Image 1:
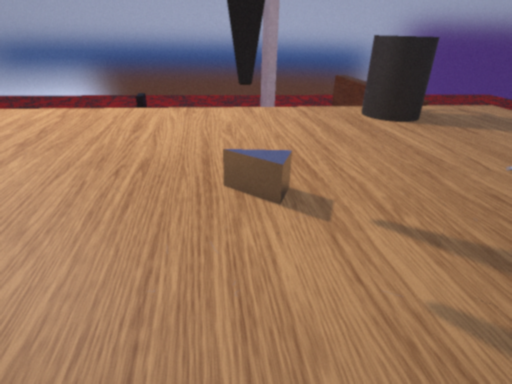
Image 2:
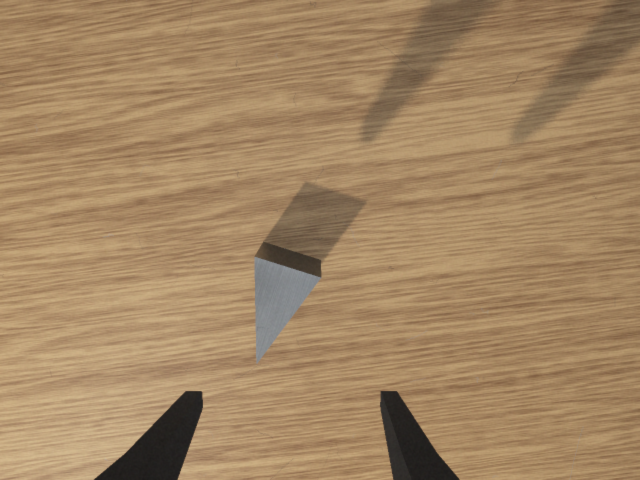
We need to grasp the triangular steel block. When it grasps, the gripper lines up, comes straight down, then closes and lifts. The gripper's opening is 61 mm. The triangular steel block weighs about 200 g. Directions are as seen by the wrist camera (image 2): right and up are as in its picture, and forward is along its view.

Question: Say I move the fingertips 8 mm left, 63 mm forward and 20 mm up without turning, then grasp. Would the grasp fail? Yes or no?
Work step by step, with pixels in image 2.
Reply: Open fingertips: (222, 311) and (346, 311)
Their height above the table: 21 mm
Way in: clear.
The fingers overlap it by 11 mm from their tips.
Width at the pads: 18 mm
Once gripped, the pads press on it about 20° from head-on.
Weight: about 200 g
Center of mass: (280, 289), 9 mm horizontally from the middle of where it's gripped
The pads can hold that.
Answer: No

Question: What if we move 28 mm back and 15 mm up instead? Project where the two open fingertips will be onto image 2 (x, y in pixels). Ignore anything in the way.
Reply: (175, 381) and (394, 381)

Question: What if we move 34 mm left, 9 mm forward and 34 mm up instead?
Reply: (116, 297) and (284, 297)
